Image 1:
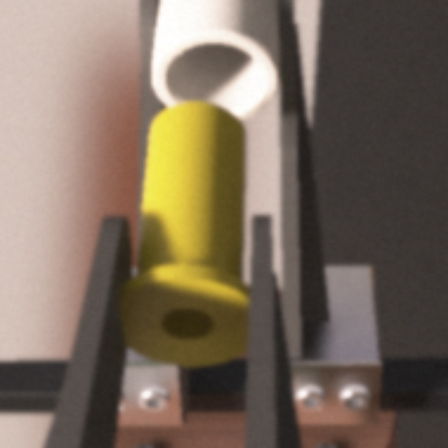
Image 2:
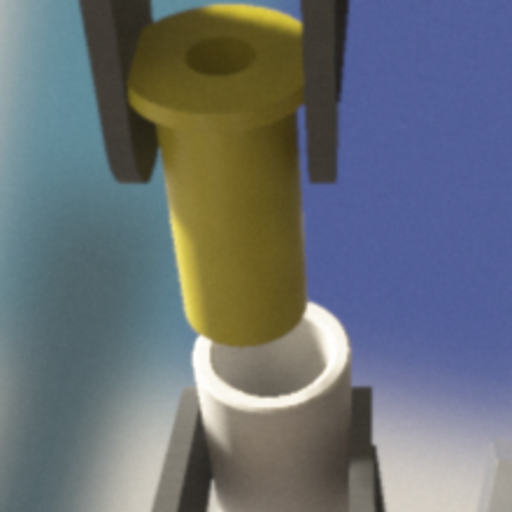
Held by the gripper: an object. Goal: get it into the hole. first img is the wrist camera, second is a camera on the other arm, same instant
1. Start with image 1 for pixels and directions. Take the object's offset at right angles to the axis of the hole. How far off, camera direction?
1.8 mm too far from the camera.
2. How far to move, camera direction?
1.8 mm toward the camera.
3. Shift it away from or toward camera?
Toward
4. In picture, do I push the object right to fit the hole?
Yes
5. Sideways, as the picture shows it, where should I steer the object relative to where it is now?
Further right
